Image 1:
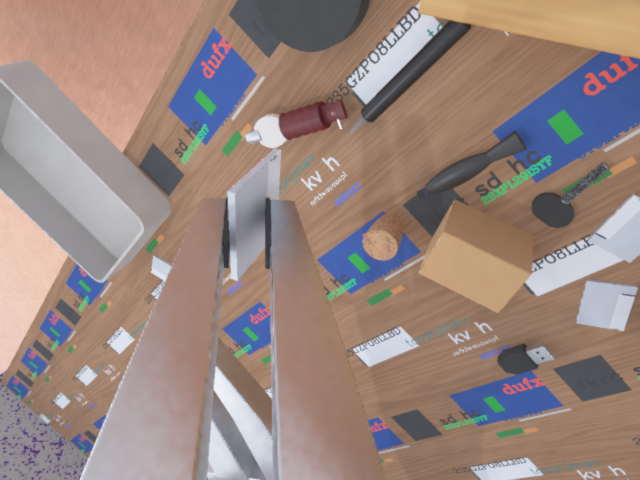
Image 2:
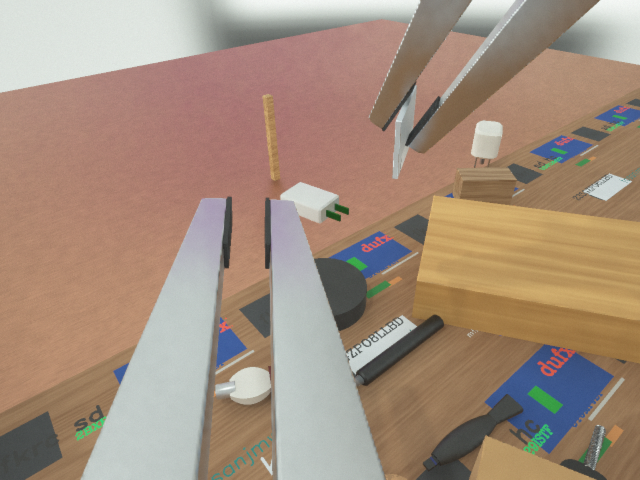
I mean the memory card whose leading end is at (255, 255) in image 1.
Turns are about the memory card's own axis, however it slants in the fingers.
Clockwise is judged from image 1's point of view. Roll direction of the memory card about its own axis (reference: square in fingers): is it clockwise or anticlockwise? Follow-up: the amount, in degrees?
30 deg clockwise
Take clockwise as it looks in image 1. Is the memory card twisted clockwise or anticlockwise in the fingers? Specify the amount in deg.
30 deg clockwise
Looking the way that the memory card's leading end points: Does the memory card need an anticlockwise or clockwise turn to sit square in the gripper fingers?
anticlockwise
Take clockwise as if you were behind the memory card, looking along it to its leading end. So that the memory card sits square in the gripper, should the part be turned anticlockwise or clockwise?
anticlockwise
